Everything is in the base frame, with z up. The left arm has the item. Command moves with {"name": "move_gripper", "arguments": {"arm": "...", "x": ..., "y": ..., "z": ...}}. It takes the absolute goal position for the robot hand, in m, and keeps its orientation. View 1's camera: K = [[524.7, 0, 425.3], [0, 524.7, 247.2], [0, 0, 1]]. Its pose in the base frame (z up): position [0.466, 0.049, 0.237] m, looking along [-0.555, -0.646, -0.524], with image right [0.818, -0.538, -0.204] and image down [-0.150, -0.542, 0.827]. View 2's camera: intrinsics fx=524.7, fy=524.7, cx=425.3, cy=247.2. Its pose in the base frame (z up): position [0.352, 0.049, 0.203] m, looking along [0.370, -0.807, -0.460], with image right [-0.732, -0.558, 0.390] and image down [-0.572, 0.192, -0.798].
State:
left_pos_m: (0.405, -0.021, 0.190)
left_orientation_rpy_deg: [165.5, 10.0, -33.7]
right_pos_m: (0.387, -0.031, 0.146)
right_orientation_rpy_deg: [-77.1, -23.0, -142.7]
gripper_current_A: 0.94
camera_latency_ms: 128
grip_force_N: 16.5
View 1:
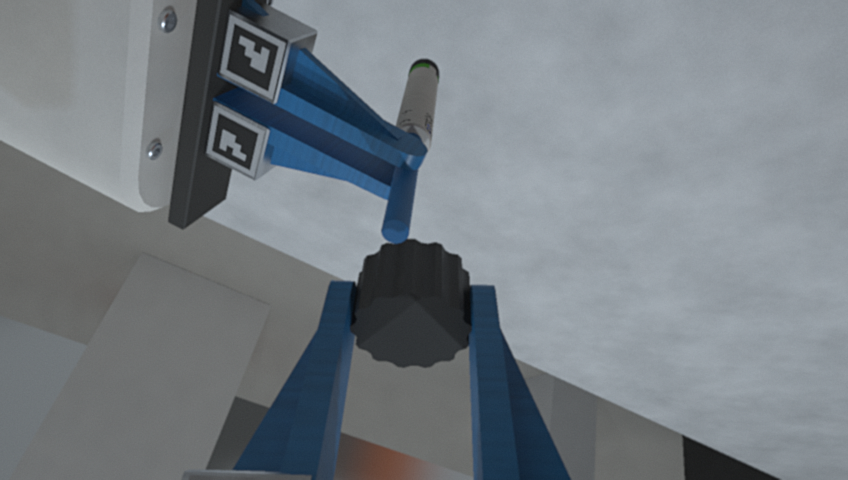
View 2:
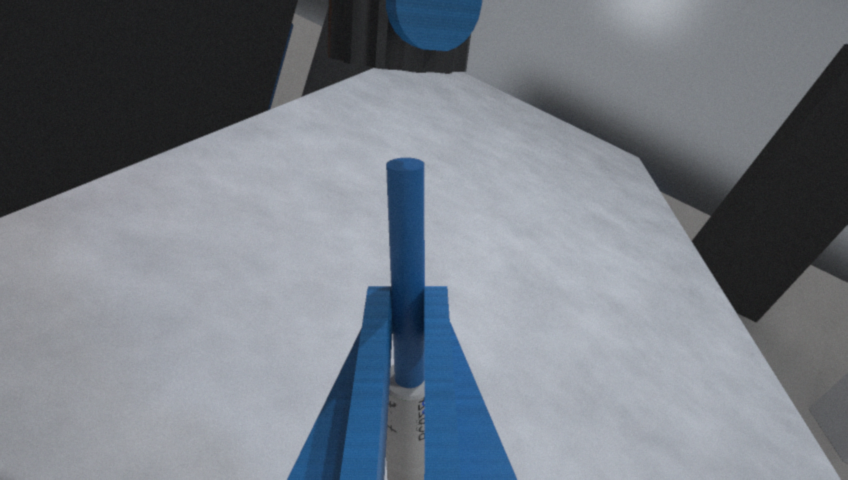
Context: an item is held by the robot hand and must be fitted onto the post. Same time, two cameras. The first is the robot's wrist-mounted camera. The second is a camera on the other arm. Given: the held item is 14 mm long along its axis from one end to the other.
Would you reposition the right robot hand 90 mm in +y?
{"name": "move_gripper", "arguments": {"arm": "right", "x": 0.387, "y": 0.059, "z": 0.146}}

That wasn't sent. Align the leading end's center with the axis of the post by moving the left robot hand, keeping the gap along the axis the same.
{"name": "move_gripper", "arguments": {"arm": "left", "x": 0.401, "y": -0.017, "z": 0.190}}
